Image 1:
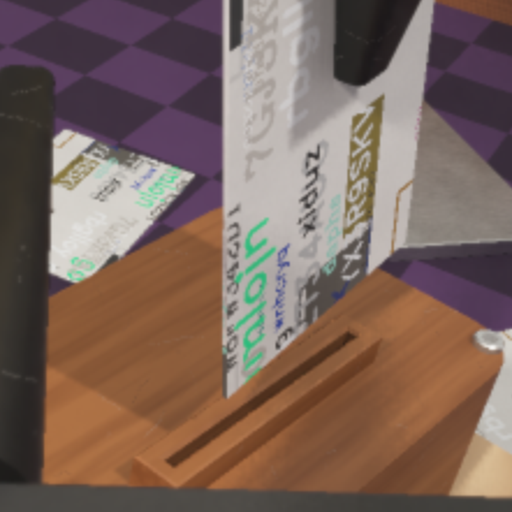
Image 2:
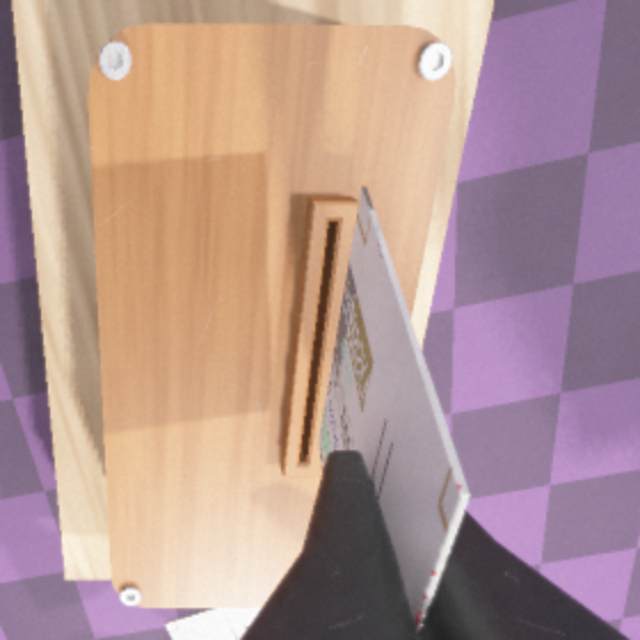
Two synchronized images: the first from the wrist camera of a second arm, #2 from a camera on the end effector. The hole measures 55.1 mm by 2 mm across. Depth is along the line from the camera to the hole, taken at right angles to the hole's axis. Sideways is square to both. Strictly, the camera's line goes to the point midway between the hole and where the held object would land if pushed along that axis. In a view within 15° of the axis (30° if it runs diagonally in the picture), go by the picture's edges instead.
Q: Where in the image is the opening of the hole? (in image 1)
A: (267, 391)
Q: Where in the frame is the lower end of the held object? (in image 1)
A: (319, 315)
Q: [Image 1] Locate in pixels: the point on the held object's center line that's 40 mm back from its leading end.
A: (332, 121)
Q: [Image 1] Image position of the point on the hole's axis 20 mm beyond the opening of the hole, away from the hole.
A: (292, 301)
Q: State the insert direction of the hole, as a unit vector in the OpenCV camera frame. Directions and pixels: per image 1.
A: [-0.09, 0.81, 0.58]
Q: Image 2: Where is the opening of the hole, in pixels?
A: (317, 354)
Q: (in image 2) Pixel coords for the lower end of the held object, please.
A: (339, 329)
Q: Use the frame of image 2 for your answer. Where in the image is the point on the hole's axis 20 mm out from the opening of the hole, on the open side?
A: (335, 388)
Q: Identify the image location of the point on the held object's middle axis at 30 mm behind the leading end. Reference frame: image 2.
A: (354, 411)
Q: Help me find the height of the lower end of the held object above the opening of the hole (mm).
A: 12.9 mm
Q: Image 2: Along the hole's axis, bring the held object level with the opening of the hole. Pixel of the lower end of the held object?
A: (326, 310)
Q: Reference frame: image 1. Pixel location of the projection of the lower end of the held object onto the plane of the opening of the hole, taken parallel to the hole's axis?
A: (303, 371)
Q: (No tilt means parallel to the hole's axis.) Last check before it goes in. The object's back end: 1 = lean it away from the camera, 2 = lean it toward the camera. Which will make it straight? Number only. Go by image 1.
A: 1
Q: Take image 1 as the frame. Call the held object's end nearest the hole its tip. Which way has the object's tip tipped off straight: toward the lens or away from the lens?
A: Away from the lens, by 6.2°.
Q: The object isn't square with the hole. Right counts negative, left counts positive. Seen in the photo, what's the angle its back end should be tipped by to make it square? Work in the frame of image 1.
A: -9.2°
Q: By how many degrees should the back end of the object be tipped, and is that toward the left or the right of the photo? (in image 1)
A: 9.2°, toward the right.
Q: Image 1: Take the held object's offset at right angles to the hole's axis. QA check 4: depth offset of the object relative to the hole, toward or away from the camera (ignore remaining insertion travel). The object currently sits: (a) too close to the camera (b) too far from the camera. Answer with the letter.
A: b
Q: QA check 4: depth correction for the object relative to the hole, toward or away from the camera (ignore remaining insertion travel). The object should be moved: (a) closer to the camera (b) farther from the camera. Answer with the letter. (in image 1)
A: a
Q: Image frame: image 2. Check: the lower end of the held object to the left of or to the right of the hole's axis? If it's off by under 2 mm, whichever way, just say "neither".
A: right
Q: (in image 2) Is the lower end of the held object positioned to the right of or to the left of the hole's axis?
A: right
